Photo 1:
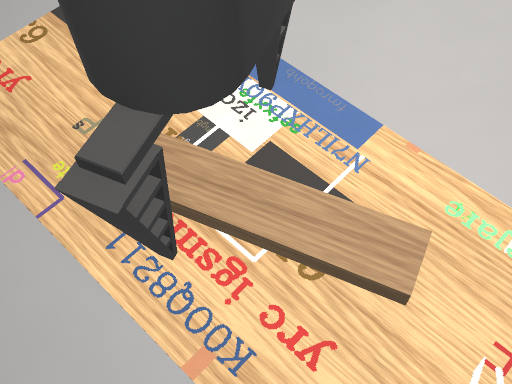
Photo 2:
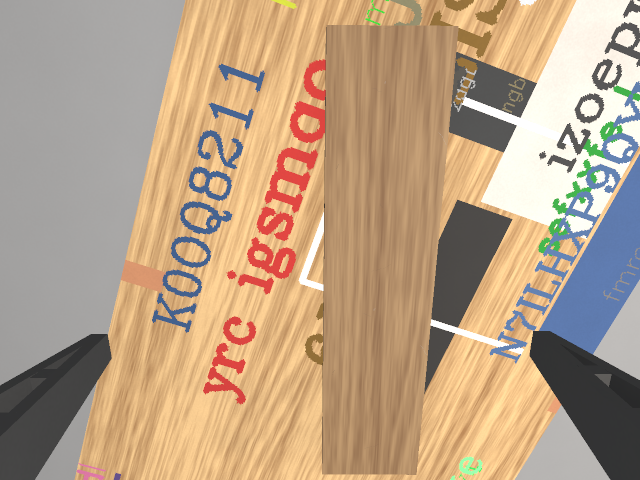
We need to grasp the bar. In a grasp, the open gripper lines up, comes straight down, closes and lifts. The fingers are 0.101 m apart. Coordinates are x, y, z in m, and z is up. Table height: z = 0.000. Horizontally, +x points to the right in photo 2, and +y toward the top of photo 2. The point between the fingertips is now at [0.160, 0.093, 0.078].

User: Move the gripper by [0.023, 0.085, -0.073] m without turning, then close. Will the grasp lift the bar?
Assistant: No.

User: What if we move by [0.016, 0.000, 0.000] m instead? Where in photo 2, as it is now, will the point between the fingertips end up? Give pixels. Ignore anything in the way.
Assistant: [388, 344]

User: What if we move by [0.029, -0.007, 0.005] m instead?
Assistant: [443, 379]

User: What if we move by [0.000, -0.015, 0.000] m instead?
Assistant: [322, 397]

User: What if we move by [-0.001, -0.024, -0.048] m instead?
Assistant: [317, 330]
